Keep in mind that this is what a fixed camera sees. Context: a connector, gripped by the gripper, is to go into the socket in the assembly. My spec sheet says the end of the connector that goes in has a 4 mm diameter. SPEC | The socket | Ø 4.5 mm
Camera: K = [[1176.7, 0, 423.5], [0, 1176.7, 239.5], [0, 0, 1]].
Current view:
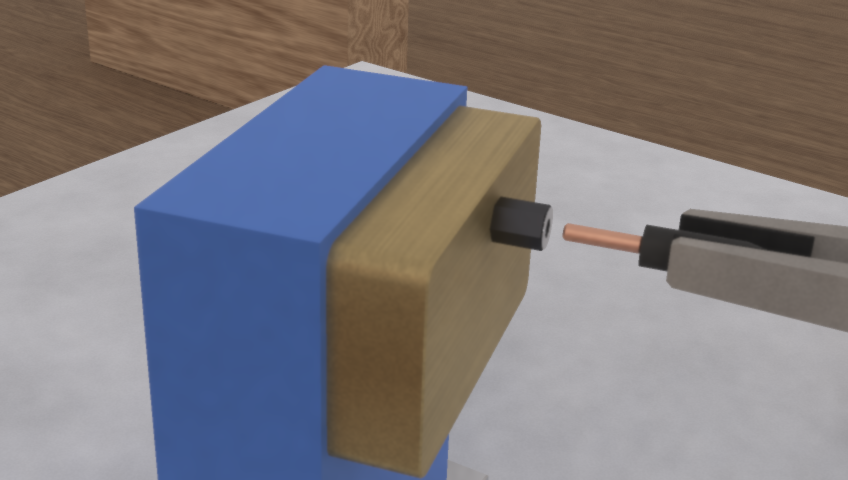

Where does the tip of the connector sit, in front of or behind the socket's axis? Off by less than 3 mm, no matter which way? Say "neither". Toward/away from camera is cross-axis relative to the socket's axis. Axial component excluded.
neither
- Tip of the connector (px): (564, 231)
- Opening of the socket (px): (547, 228)
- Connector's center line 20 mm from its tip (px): (651, 247)
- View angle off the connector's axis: 81 degrees
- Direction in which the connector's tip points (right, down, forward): [-0.95, -0.18, 0.27]

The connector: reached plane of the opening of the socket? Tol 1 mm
No
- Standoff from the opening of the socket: 3.9 mm
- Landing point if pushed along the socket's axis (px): (547, 228)
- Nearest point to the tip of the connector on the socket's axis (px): (564, 231)
